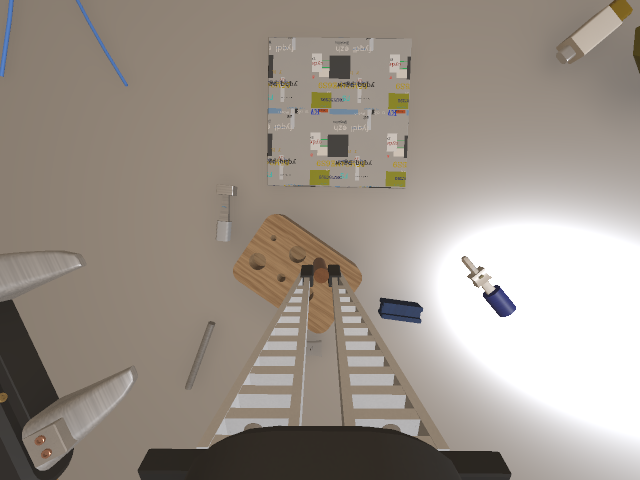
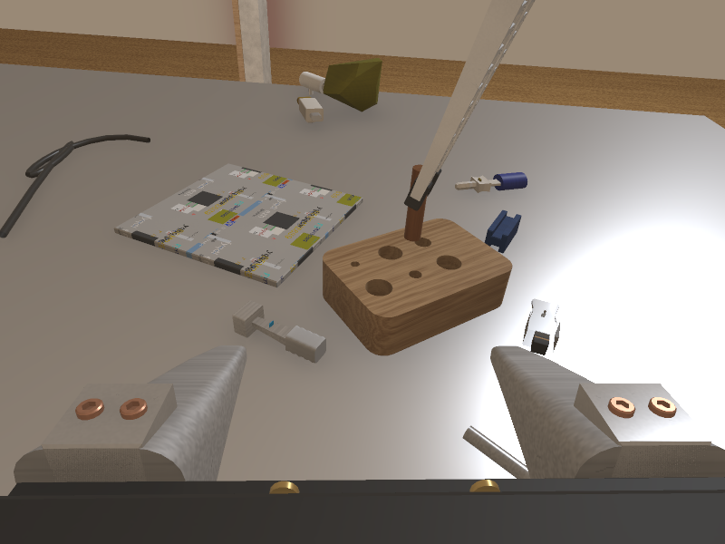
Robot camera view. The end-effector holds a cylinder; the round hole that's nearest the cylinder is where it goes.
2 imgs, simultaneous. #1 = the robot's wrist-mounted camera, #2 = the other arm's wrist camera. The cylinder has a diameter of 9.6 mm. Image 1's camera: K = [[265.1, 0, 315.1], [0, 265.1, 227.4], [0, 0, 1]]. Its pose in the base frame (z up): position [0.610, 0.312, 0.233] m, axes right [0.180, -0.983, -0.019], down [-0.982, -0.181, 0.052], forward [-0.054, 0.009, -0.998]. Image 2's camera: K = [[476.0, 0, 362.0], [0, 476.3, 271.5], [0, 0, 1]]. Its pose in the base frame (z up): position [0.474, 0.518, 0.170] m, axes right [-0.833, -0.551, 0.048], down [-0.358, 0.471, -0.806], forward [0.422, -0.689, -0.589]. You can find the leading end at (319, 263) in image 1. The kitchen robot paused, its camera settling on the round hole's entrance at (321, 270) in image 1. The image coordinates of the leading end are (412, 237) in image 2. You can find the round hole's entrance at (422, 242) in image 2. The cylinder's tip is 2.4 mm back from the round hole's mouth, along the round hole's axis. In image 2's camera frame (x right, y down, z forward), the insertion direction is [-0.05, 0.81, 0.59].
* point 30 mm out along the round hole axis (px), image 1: (321, 280)
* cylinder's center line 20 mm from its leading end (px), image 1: (320, 268)
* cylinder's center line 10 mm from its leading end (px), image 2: (414, 221)
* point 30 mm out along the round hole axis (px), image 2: (429, 194)
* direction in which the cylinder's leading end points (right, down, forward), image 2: [-0.06, 0.83, 0.56]
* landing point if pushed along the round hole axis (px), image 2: (411, 240)
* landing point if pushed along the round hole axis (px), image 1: (319, 262)
